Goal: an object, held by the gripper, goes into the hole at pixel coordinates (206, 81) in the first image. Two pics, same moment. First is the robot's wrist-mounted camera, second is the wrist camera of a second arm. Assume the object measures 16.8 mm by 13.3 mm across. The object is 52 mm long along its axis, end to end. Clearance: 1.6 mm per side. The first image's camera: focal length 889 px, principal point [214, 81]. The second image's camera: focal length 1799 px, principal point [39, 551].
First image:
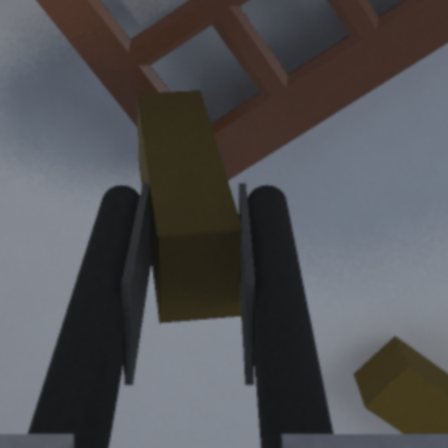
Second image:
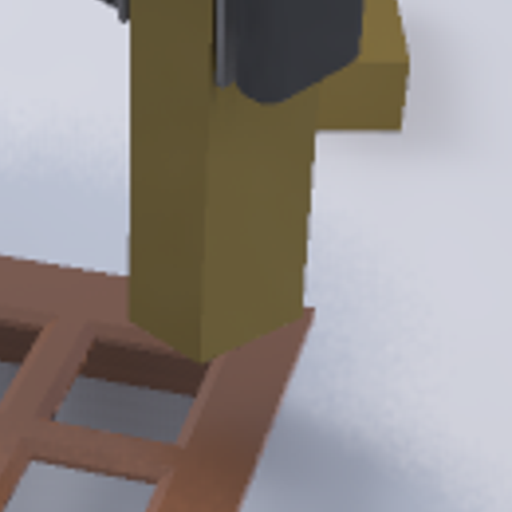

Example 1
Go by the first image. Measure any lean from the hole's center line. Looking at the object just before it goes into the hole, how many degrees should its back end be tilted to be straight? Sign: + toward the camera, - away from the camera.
+2°
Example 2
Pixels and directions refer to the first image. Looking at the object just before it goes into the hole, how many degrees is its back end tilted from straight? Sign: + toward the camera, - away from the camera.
-2°
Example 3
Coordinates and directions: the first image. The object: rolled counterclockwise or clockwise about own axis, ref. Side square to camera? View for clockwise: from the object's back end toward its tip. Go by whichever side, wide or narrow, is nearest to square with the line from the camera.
clockwise
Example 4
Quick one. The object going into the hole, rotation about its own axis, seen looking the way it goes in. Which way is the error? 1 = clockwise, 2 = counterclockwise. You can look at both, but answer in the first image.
1
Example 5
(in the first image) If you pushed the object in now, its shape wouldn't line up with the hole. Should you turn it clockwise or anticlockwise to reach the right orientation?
Turn it anticlockwise.
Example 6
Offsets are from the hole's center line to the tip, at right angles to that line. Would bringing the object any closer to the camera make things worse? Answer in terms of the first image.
No
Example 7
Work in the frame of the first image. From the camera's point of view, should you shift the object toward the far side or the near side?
The near side
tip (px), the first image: [169, 127]
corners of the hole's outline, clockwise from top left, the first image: [149, 67], [212, 26], [261, 95], [200, 134]
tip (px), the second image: [215, 320]
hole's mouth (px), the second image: [133, 381]
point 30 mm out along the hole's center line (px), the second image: [140, 174]
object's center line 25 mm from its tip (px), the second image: [223, 132]
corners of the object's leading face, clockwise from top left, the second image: [128, 322], [229, 278], [302, 319], [200, 366]
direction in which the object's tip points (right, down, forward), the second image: [0.02, 0.79, 0.62]
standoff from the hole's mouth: 11.7 mm
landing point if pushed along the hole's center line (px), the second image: [210, 397]
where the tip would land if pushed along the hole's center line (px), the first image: [166, 104]
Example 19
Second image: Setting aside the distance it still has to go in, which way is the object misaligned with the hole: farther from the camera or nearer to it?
Nearer
